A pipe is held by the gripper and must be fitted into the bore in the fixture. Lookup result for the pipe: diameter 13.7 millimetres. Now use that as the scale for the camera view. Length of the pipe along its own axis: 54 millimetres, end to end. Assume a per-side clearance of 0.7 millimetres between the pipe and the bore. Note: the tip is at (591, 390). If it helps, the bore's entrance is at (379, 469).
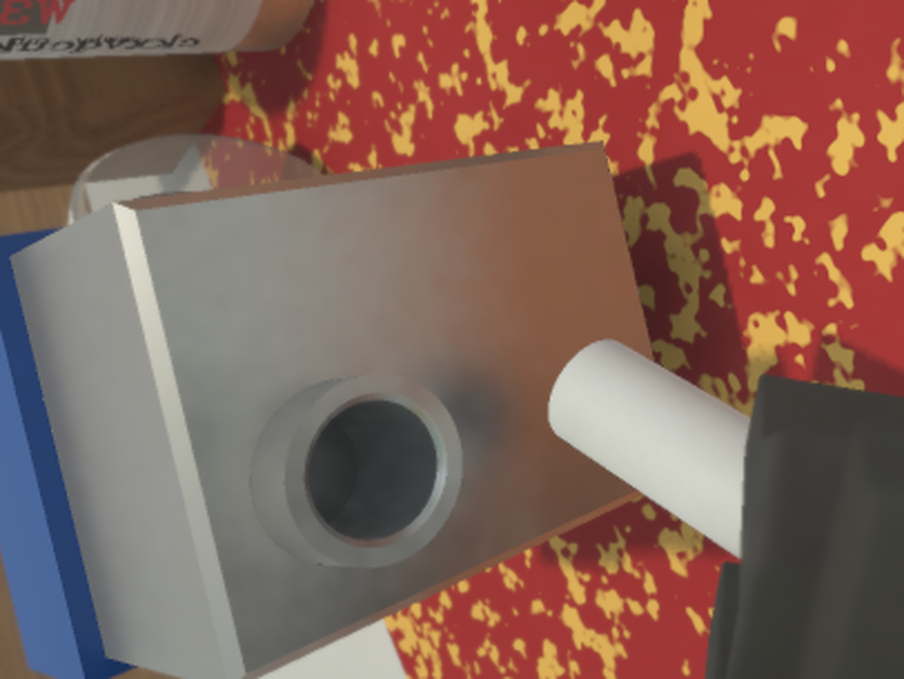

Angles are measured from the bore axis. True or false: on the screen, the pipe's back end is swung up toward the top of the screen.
False
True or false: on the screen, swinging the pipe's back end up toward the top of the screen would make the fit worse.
False
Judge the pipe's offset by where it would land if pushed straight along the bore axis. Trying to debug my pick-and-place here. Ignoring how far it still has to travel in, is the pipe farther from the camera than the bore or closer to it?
Farther
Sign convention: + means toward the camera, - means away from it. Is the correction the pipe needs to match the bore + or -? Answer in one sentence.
The correction is +.
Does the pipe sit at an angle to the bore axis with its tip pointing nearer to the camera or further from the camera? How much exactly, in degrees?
nearer, 8 degrees
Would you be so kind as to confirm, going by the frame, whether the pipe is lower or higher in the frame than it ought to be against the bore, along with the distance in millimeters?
Higher, 7 mm
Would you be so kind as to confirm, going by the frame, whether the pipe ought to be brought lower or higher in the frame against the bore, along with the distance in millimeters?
Lower, 7 mm
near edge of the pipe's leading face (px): (550, 395)
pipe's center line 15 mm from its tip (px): (676, 443)
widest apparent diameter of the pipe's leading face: 112 px
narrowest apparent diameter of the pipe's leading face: 67 px
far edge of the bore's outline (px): (440, 462)
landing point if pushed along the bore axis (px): (563, 392)
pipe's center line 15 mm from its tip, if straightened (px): (672, 381)
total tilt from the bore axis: 30 degrees
